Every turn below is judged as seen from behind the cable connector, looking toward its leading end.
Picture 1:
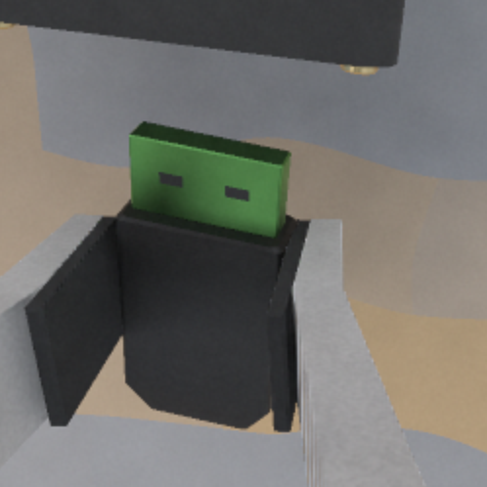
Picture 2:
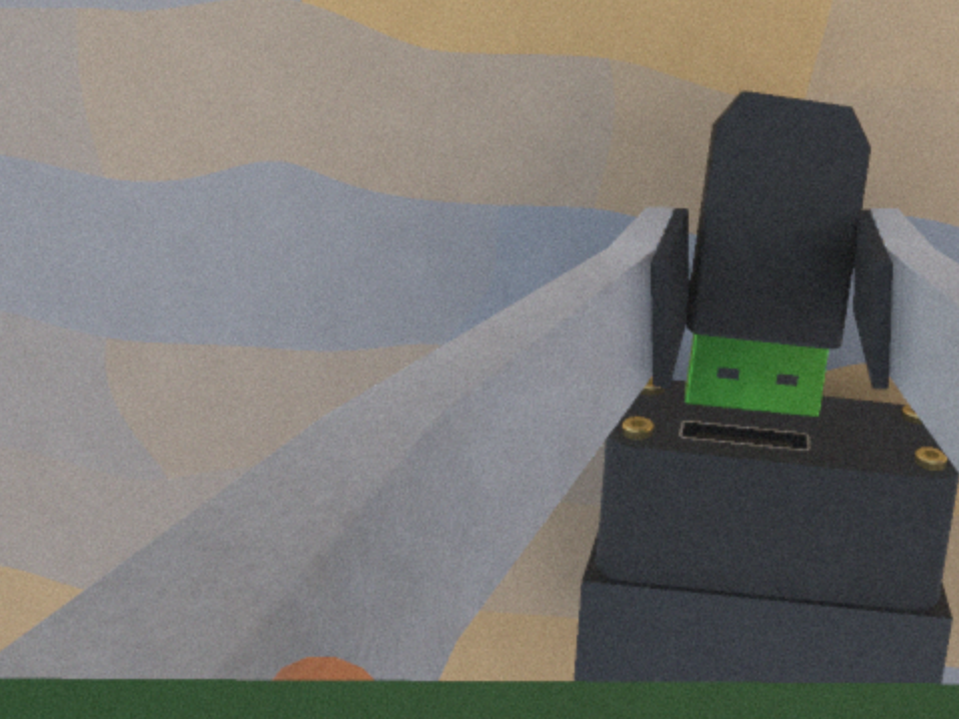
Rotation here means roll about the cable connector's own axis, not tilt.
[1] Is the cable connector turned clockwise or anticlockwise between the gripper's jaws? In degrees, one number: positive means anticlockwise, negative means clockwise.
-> 7.6

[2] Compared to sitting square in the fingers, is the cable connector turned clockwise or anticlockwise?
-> anticlockwise
